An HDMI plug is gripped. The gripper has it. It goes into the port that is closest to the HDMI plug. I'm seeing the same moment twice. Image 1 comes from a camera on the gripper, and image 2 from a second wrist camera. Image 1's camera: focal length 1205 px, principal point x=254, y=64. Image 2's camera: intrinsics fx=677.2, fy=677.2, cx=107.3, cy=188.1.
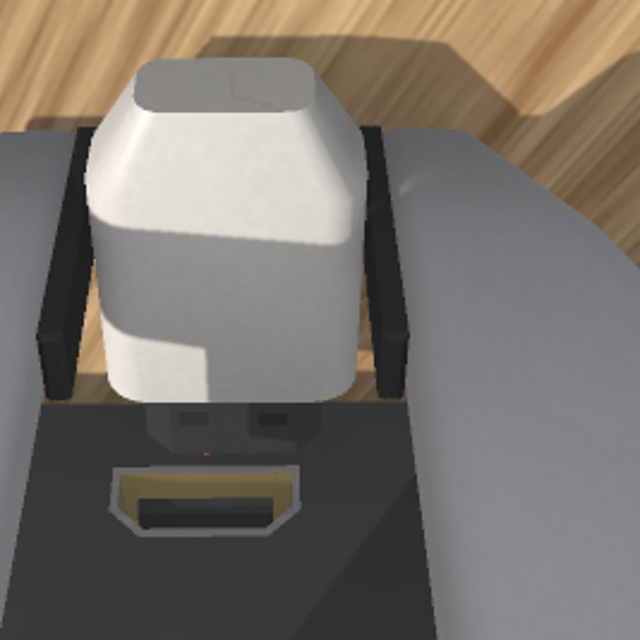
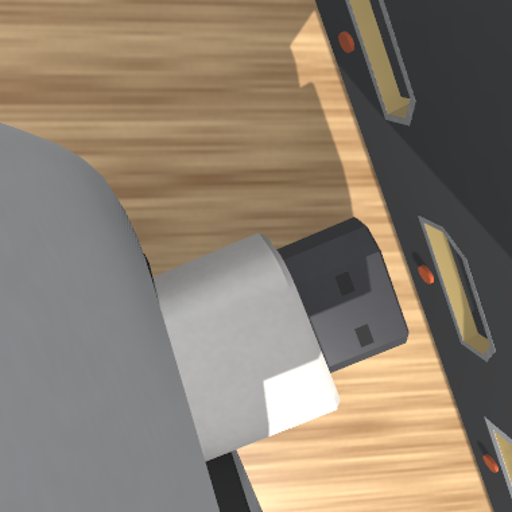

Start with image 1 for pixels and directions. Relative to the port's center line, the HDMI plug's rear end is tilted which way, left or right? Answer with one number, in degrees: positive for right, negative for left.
+1
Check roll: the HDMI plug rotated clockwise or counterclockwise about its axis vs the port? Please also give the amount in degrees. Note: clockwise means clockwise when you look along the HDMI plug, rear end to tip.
0°
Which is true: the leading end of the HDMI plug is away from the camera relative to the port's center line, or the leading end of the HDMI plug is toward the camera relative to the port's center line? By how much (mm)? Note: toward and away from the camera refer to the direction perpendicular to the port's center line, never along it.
Away, 3 mm
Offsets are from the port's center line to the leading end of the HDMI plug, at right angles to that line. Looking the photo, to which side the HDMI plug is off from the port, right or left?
Right
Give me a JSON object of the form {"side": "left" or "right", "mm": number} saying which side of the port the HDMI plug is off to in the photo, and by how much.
{"side": "right", "mm": 3}
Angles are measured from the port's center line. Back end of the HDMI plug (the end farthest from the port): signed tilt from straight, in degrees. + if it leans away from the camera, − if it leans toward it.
7°
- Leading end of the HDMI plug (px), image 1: x=234, y=431
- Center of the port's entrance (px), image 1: x=205, y=500
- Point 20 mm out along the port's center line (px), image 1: x=192, y=357
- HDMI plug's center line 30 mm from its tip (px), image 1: x=226, y=142
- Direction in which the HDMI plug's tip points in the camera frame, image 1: [0.01, 0.82, 0.57]
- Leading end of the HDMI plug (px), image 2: x=386, y=283
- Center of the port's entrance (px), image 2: x=460, y=293
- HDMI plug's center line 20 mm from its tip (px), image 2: x=201, y=359
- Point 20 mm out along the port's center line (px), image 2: x=275, y=385
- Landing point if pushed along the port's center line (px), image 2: x=433, y=260
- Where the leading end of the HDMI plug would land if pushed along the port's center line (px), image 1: x=236, y=465
